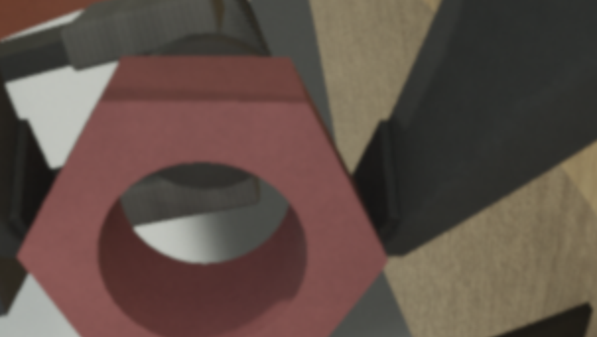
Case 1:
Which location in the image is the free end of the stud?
[206, 116]

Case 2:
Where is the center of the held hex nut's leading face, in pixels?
[204, 187]

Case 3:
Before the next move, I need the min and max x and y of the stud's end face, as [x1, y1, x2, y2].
[128, 41, 283, 187]

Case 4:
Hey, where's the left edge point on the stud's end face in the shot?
[128, 120]

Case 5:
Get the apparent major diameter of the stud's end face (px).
156 px

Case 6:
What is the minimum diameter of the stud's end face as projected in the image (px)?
146 px

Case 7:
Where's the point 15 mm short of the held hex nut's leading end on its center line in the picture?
[203, 237]

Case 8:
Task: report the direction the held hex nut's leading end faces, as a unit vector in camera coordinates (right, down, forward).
[0.03, -0.47, 0.88]

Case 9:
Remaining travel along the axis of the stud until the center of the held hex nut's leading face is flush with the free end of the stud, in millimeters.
1.7 mm

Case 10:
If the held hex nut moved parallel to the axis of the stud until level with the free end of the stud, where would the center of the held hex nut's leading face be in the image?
[204, 182]

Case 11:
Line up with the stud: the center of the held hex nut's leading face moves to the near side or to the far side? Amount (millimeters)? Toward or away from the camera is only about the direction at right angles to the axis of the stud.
Near side, 10.0 mm

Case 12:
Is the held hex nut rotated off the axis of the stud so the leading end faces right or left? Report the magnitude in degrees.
Right, 1.6°

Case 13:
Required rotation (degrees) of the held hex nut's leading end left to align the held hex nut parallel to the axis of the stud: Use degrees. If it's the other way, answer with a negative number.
1.6
